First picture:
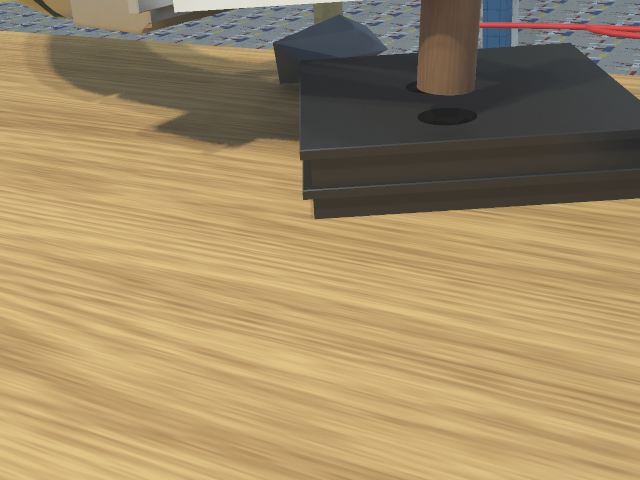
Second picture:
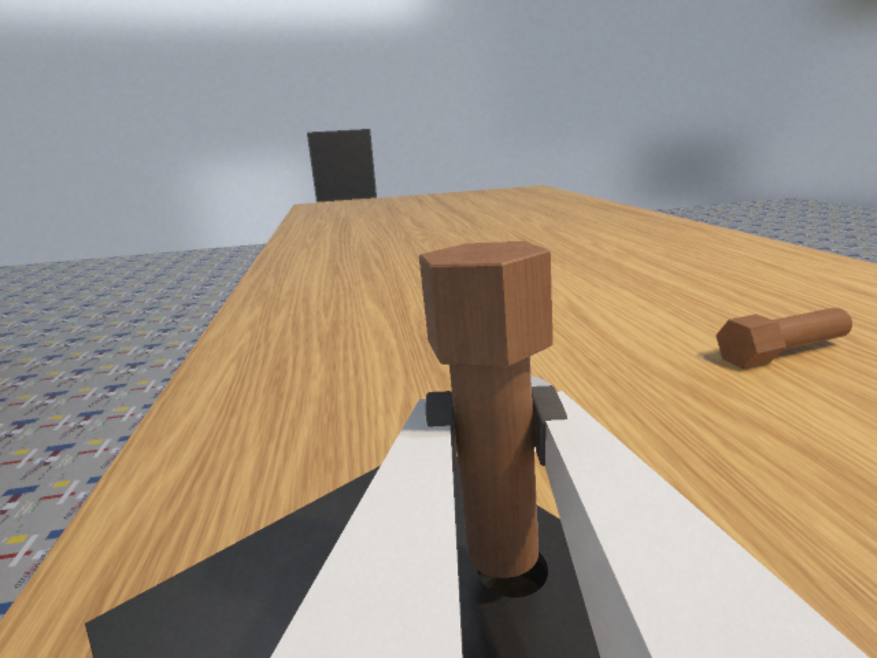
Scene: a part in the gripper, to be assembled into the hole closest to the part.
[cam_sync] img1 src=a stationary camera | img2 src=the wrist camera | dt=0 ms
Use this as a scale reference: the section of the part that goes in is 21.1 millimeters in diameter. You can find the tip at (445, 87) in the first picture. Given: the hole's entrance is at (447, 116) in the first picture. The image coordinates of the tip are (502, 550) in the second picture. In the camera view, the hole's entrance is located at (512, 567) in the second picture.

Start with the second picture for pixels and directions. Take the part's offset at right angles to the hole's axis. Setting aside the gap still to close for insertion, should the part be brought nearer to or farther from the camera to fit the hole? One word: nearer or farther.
farther
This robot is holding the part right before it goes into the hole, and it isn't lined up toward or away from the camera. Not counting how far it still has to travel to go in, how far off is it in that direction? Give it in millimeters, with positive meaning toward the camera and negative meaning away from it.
+3.1 mm
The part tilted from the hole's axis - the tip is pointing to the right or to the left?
right
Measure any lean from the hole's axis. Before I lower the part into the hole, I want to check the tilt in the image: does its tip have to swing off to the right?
No
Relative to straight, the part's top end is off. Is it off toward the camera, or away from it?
away
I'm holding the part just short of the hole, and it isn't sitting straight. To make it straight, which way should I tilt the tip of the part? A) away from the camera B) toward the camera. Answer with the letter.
A
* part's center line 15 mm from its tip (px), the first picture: (448, 46)
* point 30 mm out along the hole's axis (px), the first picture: (446, 34)
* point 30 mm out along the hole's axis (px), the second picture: (511, 487)
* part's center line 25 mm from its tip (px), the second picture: (497, 478)
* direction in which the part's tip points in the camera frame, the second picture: [0.10, 0.95, 0.31]
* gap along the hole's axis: 9.7 mm
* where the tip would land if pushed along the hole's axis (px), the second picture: (503, 575)
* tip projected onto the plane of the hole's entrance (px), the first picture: (445, 113)
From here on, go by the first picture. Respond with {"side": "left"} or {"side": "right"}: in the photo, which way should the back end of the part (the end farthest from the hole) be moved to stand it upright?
{"side": "left"}
